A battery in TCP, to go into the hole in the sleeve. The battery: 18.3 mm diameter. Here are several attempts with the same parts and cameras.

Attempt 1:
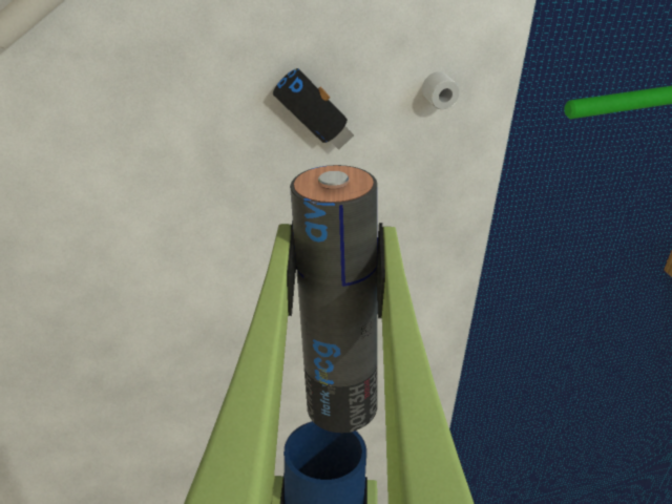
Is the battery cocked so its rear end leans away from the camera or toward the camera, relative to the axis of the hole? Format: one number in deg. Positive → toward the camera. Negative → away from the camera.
1

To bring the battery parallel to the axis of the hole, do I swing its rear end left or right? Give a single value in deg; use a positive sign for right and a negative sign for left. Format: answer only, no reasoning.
3

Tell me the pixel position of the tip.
(342, 407)

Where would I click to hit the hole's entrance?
(325, 450)

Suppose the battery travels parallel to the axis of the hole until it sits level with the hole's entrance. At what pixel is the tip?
(340, 450)

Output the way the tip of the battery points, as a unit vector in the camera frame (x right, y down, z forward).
[0.03, 0.84, 0.54]

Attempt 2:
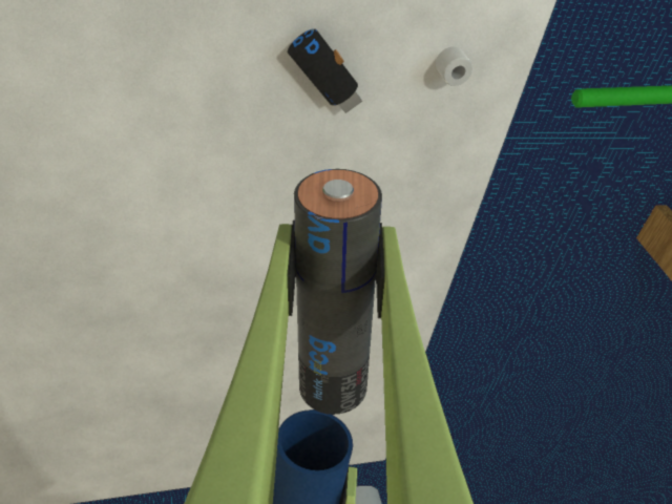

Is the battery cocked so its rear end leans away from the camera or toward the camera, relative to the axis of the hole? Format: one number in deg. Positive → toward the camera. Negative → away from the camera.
4

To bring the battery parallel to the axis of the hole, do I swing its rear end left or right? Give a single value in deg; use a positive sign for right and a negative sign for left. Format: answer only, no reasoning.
6

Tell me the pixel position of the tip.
(333, 386)

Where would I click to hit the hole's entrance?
(314, 440)

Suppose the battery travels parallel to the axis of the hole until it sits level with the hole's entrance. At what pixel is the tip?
(321, 444)

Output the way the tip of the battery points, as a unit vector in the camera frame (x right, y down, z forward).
[-0.02, 0.75, 0.67]
